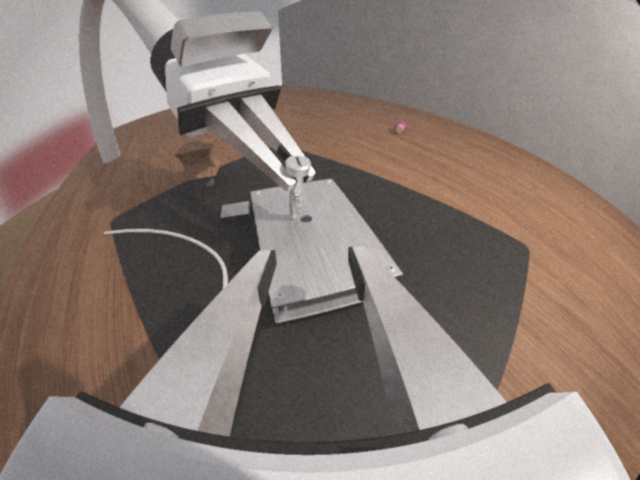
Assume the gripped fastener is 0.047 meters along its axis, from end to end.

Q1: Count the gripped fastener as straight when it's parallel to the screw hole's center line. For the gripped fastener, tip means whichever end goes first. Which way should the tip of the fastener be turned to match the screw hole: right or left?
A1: Right
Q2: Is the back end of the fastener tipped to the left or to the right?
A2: right
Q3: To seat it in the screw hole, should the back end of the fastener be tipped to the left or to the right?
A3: left
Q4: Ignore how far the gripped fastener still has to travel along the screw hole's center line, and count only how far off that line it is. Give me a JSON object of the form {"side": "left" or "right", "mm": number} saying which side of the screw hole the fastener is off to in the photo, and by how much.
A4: {"side": "left", "mm": 9}
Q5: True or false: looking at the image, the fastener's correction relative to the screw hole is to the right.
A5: True
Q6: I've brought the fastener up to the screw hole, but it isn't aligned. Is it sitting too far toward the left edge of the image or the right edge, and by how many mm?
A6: The left edge, 9 mm
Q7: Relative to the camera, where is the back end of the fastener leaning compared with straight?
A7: Toward the camera
